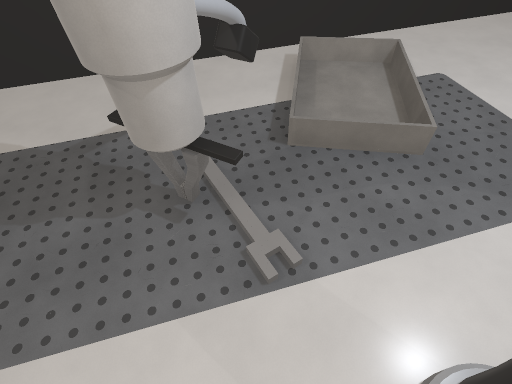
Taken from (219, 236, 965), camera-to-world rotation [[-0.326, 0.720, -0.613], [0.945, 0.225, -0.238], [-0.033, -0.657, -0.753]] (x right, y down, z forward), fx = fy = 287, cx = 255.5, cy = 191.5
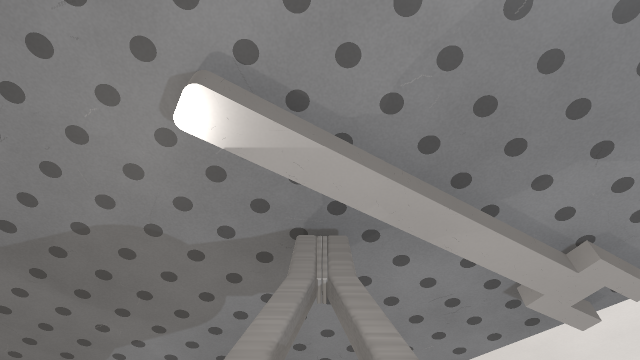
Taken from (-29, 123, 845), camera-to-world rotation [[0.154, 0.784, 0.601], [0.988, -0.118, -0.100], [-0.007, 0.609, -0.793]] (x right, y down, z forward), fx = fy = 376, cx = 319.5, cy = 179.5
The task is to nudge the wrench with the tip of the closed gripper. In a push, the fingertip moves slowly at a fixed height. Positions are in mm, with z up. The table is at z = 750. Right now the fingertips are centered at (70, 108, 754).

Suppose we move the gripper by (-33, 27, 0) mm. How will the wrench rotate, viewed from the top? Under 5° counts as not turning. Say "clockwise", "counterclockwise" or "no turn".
clockwise
